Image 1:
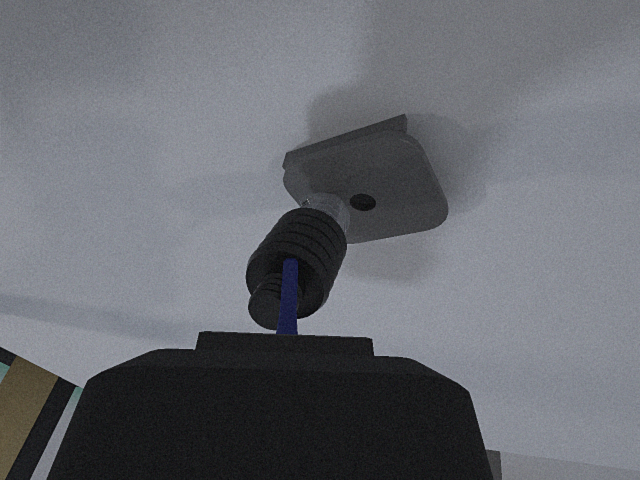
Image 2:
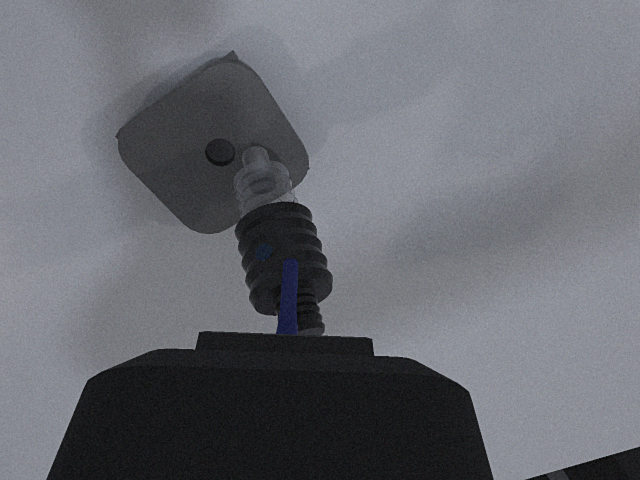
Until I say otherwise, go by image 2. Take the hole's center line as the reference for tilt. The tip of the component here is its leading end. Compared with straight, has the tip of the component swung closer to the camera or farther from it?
closer

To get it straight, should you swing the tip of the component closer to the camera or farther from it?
farther

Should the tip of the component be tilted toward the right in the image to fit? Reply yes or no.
yes

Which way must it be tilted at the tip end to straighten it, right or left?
right

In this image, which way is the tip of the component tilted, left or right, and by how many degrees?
Left, 8 degrees

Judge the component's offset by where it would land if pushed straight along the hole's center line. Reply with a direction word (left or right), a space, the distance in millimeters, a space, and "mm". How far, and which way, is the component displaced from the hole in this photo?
right 13 mm

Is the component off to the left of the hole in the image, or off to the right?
It's off to the right.
